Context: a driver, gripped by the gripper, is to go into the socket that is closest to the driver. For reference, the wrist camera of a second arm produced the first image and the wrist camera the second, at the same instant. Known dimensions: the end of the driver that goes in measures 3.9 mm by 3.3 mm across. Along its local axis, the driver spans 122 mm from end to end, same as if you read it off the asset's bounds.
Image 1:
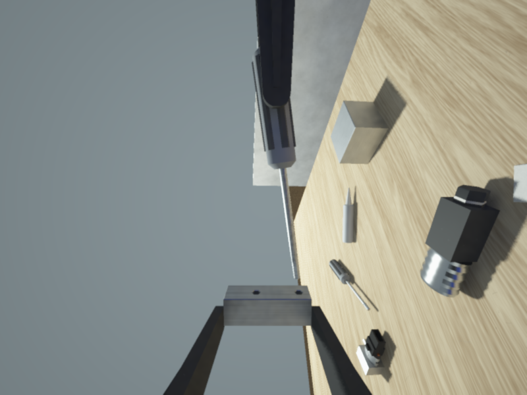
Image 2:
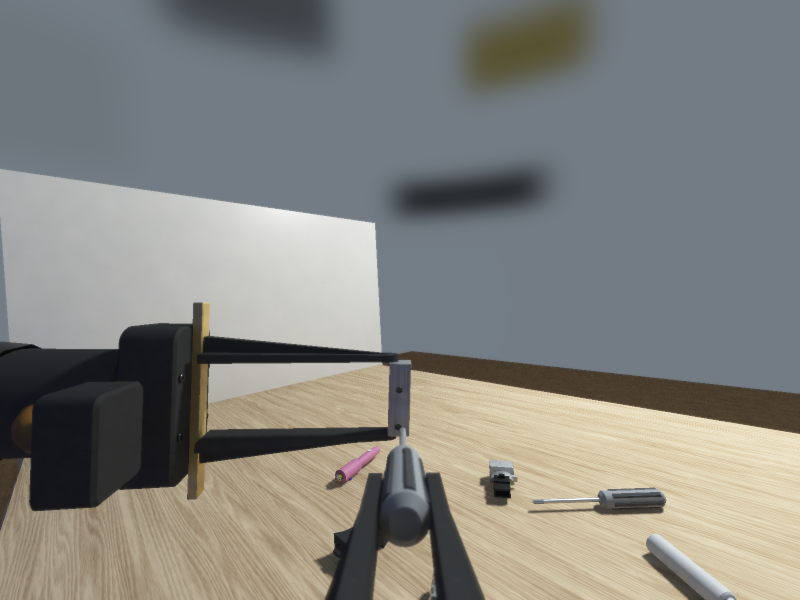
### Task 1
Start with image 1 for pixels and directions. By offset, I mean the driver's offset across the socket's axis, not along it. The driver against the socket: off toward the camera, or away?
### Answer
away
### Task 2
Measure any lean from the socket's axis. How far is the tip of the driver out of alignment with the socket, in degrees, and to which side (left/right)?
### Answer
8 degrees, right
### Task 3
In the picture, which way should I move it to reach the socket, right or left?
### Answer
right
